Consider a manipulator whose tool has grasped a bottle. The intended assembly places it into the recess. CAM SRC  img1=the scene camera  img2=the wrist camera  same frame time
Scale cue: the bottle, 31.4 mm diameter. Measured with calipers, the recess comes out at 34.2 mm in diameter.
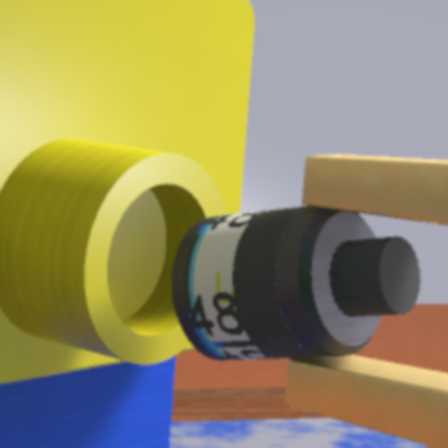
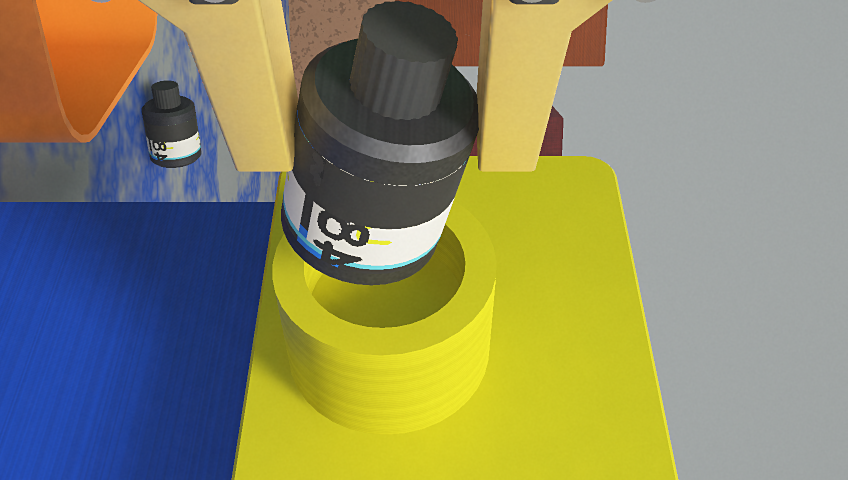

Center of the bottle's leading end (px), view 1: (212, 289)
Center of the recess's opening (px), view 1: (161, 260)
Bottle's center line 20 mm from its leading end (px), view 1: (285, 283)
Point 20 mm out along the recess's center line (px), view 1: (230, 274)
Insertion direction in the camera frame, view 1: [-0.82, -0.18, 0.55]
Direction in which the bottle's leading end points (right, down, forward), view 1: [-0.83, 0.05, 0.56]
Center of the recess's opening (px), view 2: (384, 262)
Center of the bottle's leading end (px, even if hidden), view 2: (359, 228)
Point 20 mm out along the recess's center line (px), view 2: (381, 195)
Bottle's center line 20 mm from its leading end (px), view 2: (377, 157)
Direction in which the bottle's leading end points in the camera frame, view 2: [-0.22, 0.64, 0.73]
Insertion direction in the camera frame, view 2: [0.00, 0.67, 0.74]
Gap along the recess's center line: 13 mm
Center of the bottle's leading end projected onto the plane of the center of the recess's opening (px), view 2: (362, 271)
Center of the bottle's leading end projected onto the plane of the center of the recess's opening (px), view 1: (166, 279)
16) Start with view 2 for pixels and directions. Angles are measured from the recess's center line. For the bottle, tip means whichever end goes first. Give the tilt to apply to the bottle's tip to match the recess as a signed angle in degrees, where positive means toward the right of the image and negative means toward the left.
+13°
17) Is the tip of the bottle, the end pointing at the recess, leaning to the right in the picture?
No
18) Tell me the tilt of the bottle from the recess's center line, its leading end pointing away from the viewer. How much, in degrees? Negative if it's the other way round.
2
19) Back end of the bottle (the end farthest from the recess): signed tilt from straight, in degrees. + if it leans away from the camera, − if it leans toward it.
-2°
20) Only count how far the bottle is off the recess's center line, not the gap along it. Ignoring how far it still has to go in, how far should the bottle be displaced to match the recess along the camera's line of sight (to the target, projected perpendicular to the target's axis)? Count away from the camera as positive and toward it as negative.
+2 mm
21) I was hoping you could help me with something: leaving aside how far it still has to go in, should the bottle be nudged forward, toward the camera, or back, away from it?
back
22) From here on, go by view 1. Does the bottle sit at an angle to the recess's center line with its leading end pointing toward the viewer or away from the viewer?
Away
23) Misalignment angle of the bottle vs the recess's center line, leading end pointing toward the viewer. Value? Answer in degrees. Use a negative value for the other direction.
-2
